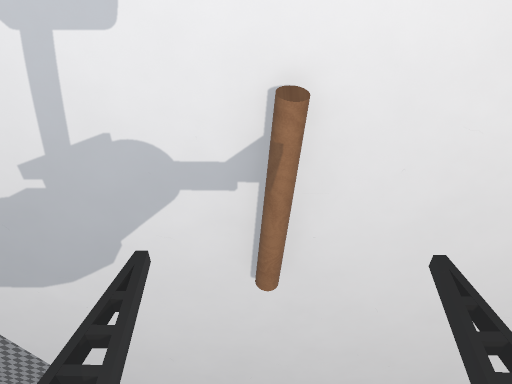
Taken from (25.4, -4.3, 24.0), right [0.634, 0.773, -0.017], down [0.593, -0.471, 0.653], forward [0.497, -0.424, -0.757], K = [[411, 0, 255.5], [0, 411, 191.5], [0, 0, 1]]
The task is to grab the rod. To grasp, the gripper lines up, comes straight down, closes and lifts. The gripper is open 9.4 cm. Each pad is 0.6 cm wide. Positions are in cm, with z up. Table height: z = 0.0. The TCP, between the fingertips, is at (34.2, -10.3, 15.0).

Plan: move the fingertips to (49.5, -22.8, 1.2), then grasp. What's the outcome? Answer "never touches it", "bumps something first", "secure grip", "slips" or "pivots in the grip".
secure grip

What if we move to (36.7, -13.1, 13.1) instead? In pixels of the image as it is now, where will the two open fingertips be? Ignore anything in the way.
(159, 277) and (379, 281)

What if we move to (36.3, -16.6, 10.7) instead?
(116, 261) and (302, 264)

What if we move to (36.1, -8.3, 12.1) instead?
(237, 203) and (478, 206)

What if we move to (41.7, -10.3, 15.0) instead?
(283, 346) and (505, 350)

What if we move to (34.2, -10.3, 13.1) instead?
(160, 215) and (414, 219)

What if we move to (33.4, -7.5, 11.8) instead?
(203, 144) and (469, 147)
